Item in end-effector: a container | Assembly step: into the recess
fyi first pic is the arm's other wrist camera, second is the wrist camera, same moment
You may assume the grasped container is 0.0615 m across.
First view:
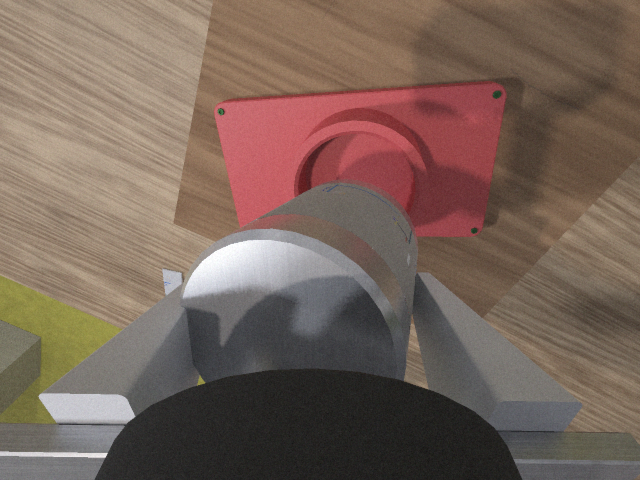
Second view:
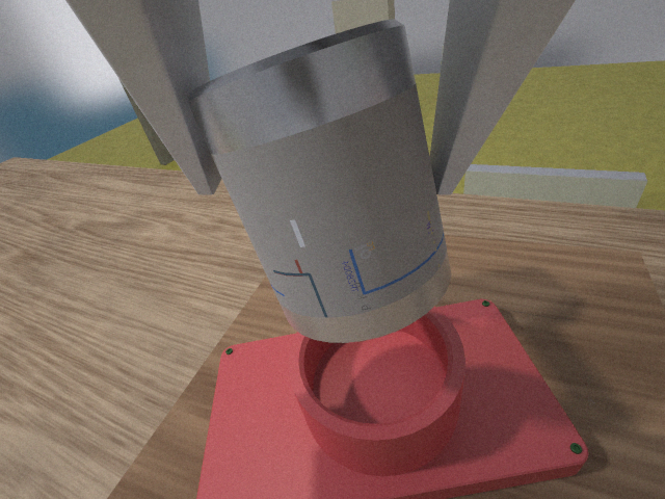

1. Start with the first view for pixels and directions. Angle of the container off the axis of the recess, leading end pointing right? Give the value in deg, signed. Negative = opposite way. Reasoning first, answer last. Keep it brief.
Leading end at (348, 246)
50 mm back along its center line: (313, 297)
If it were straight, that would be at (335, 325)
The difference has a component of 25.6 px left
At about 3.07 px/mm, that's 25.6 / 3.07 = 8.3 mm
Its tail end leans asin(8.3 / 50) = 10° that way, so its leading end points right
Final answer: 10
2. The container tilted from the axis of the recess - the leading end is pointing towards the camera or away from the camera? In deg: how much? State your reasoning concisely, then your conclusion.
Leading end at (348, 246)
50 mm back along its center line: (313, 297)
If it were straight, that would be at (335, 325)
The difference has a component of 20.5 px towards the camera
At about 2.27 px/mm, that's 20.5 / 2.27 = 9.0 mm
Its tail end leans asin(9.0 / 50) = 10° that way, so its leading end points away from the camera
Final answer: 10 degrees away
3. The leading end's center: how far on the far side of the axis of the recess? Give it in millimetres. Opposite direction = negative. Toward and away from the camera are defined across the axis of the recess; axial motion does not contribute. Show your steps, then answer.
The first view: leading end at (348, 246), recess at (354, 194)
The second view: leading end at (365, 286), recess at (373, 349)
Let g be the gap along the axis, d the offset away from the first view's camera, and s the offset to the right in the first view
s ≈ 0.8 mm
In the first view it looks 23.5 mm out along the axis: 0.4 g + 0.92 d = 23.5
In the second view it looks 22.4 mm out along the axis: 0.58 g - 0.81 d - 0.08 s = 22.4
Solving: g = 46.3 mm, d = 5.4 mm
Final answer: 5.4
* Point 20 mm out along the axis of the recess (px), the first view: (352, 210)
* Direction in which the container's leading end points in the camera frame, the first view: [0.30, -0.31, 0.90]
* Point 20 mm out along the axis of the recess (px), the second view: (369, 321)
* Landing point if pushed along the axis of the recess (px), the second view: (375, 360)
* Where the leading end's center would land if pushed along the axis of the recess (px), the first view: (354, 203)
